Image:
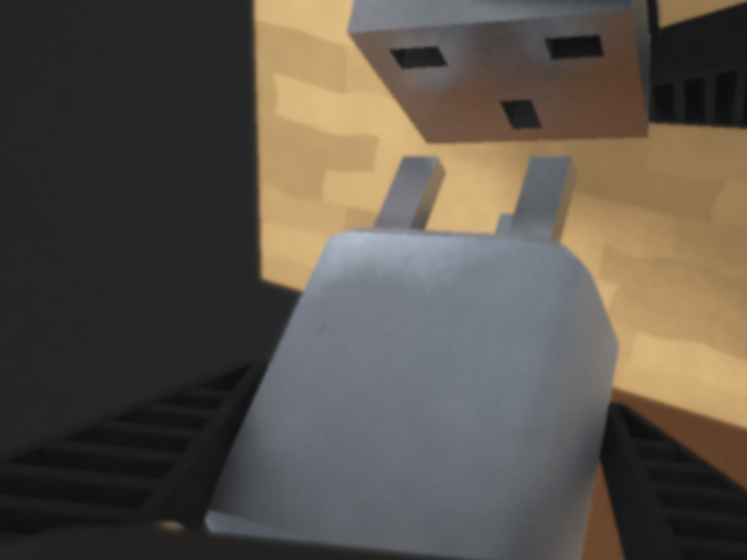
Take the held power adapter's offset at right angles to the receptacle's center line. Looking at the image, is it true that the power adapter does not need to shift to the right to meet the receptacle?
Yes
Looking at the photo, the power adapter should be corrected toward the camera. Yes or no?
Yes
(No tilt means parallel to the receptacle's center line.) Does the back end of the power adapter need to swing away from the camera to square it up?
Yes
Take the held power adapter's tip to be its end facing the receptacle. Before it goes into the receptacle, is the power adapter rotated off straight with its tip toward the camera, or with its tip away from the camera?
It's rotated with its tip away from the camera.
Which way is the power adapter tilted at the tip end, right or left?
Right
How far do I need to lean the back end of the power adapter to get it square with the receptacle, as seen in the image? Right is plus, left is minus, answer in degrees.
10°
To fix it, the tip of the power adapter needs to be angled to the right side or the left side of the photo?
It needs to be angled to the left side.
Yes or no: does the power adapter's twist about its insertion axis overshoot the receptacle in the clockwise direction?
No
